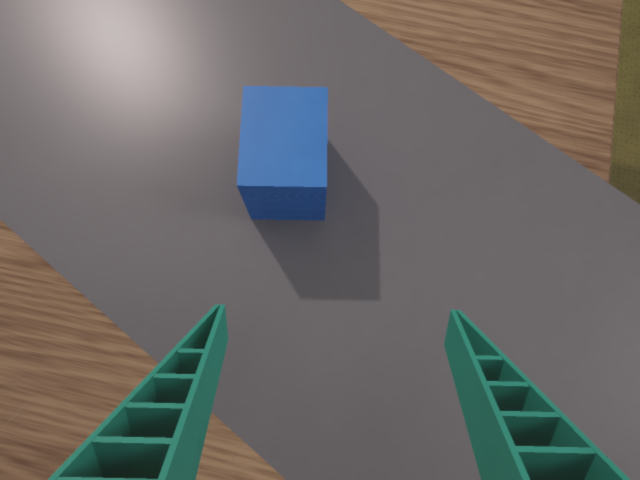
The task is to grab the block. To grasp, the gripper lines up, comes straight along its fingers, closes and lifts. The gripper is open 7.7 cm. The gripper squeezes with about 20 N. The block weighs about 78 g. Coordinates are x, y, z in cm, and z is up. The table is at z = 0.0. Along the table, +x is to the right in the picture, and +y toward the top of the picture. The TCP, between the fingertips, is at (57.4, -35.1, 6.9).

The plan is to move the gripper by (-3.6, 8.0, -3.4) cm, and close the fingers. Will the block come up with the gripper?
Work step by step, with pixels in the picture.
Open fingertips: (169, 153) and (336, 157)
Their height above the table: 3.5 cm
Way in: clear.
The fingers overlap it by 2.2 cm from their tips.
Width at the pads: 3.8 cm
Once gripped, the pads press on it head-on.
Weight: about 78 g
Center of mass: (286, 157)
The pads can hold that.
Answer: Yes

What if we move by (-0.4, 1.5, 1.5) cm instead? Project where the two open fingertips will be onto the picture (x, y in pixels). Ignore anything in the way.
(208, 271) and (443, 276)

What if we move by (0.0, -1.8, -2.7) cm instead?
(236, 376) and (432, 381)
